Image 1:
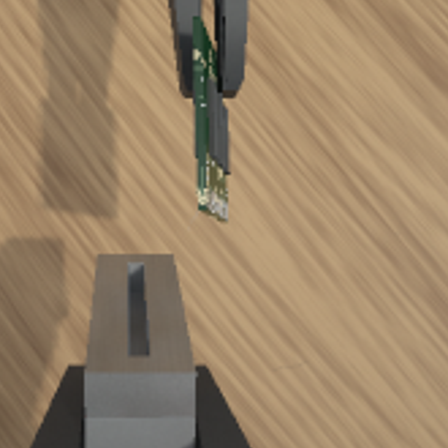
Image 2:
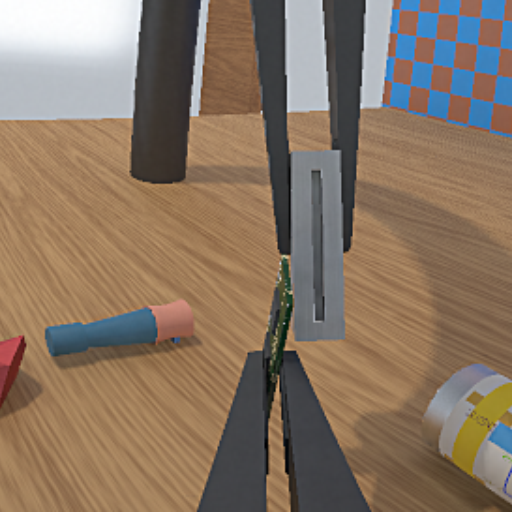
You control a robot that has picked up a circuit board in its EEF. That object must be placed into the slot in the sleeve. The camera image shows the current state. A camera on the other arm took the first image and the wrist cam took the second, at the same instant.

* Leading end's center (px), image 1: x=215, y=217
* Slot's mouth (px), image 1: x=137, y=303
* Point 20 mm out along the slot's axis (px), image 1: x=137, y=189
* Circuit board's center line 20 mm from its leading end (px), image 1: x=212, y=115
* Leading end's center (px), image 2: x=270, y=325
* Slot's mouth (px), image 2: x=318, y=246
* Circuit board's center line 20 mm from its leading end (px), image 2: x=271, y=358
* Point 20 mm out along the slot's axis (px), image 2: x=324, y=249
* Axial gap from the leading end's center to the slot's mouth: 9 mm
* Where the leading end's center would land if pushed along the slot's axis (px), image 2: x=270, y=320
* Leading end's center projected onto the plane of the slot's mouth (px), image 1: x=214, y=263
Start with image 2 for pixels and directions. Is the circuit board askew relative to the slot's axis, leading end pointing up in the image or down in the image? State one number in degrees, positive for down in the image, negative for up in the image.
-17.3
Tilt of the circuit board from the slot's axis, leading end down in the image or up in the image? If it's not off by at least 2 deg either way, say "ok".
Up
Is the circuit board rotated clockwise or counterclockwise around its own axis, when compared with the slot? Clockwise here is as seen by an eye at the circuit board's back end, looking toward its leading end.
Clockwise
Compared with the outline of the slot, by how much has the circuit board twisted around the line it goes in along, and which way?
Clockwise, 10.6°.
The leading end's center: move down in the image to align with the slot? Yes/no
No
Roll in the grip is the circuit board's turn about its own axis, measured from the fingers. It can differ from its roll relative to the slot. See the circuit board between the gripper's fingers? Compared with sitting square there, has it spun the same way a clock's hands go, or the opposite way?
It has spun the same way as a clock's hands, by 10.6°.
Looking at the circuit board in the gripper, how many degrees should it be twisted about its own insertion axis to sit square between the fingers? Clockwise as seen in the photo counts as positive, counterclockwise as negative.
-10.6°
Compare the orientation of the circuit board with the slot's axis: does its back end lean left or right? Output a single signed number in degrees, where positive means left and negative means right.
-0.8
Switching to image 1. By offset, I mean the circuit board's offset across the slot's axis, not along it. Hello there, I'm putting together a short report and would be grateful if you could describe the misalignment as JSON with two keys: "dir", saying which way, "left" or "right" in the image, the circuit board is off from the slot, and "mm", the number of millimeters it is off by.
{"dir": "right", "mm": 14}
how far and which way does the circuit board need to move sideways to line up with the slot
14 mm left
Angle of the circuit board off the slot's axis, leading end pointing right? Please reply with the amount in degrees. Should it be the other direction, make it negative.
1.5
